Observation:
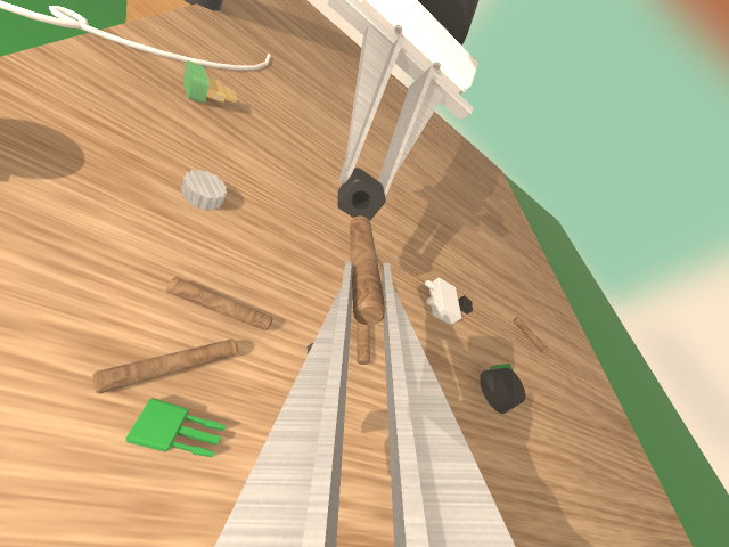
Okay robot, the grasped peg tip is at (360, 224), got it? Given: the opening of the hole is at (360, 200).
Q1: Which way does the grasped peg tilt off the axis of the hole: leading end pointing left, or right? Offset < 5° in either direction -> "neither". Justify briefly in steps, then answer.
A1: Leading end at (360, 224)
50 mm back along its center line: (366, 282)
If it were straight, that would be at (365, 291)
The difference has a component of 2.0 px right
At about 2.54 px/mm, that's 2.0 / 2.54 = 0.8 mm
Its back end leans asin(0.8 / 50) = 1° that way, so its leading end points left
=> neither

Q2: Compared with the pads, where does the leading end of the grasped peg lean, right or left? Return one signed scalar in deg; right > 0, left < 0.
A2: -4

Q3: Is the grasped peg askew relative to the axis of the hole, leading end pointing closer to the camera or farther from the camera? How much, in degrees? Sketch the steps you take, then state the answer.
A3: If it were straight, the grasped peg would be seen about 32° from end-on
It's seen about 26° from end-on
Its back end leans 32 - 26 = 6° closer to the camera, so its leading end points farther from the camera
=> 6° farther

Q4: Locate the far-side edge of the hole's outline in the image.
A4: (361, 209)

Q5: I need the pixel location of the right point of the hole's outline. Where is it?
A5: (370, 199)

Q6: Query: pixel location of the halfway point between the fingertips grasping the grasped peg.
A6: (367, 272)

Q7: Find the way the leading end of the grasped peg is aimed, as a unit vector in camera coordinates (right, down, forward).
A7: [-0.06, -0.61, 0.79]

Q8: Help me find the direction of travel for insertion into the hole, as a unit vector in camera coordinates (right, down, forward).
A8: [-0.05, -0.68, 0.73]
